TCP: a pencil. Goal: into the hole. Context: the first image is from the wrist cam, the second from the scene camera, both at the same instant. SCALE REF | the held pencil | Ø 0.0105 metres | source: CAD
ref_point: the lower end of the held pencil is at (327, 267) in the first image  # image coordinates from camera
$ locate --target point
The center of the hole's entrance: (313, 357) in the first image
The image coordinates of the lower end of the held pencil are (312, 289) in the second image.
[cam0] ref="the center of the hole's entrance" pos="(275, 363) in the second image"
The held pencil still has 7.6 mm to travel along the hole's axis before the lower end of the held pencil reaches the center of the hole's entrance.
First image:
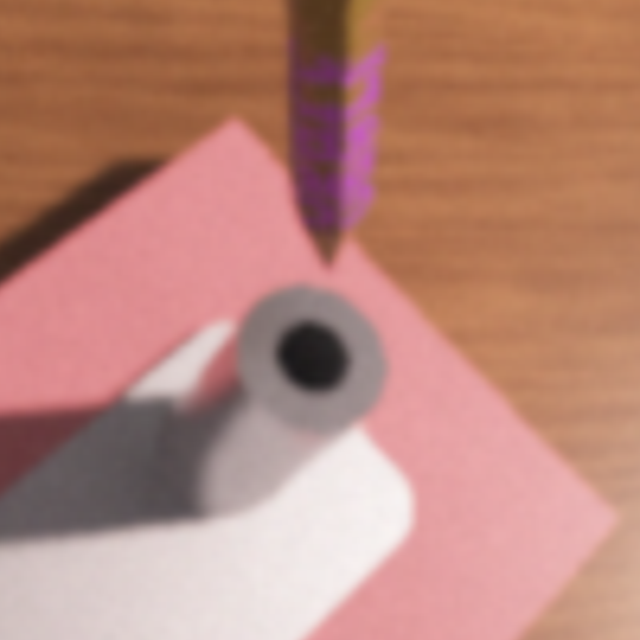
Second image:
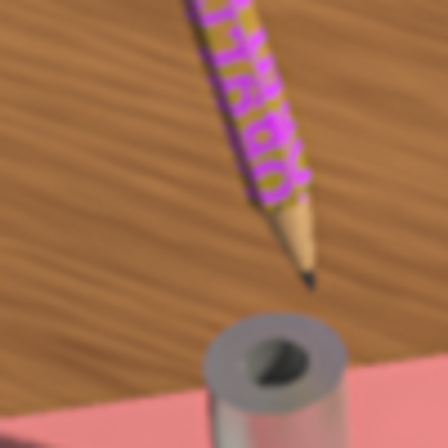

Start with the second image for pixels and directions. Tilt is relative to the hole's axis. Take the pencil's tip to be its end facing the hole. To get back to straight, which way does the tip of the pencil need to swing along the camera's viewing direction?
Away from the camera
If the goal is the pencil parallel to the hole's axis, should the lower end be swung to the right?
no
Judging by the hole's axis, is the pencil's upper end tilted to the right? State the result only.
no
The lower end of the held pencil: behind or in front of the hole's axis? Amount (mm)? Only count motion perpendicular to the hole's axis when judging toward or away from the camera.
8 mm behind
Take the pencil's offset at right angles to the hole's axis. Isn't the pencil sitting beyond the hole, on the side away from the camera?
Yes
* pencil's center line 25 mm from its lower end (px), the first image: (329, 177)
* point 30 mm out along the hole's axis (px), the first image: (391, 274)
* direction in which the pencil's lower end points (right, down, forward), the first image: [-0.08, 0.61, 0.79]
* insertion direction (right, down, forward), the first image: [-0.40, 0.55, 0.74]
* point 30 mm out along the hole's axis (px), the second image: (265, 226)
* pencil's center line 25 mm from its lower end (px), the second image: (269, 159)
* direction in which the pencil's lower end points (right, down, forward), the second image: [0.23, 0.89, 0.39]
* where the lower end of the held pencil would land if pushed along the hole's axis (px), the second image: (314, 323)
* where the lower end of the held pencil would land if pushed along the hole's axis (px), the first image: (310, 288)
